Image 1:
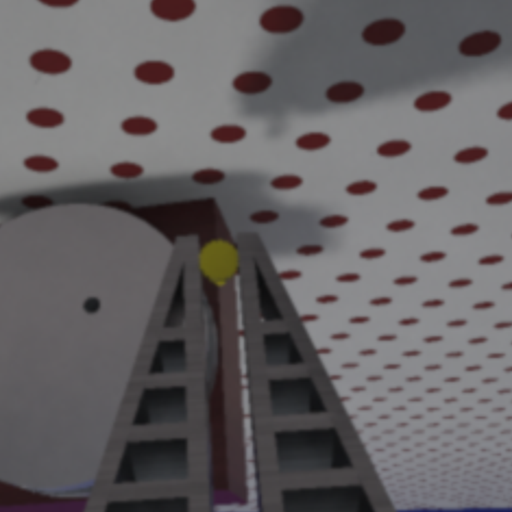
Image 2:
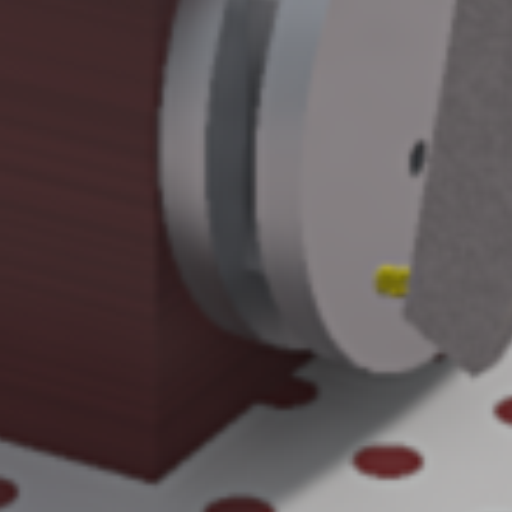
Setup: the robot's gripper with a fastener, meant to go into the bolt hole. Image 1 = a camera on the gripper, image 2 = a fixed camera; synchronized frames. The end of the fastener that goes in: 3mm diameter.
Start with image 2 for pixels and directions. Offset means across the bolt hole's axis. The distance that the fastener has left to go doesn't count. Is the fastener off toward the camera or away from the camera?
toward the camera
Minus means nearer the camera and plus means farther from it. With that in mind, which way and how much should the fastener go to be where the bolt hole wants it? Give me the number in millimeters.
+28.5 mm
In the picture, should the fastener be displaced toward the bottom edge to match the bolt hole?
No
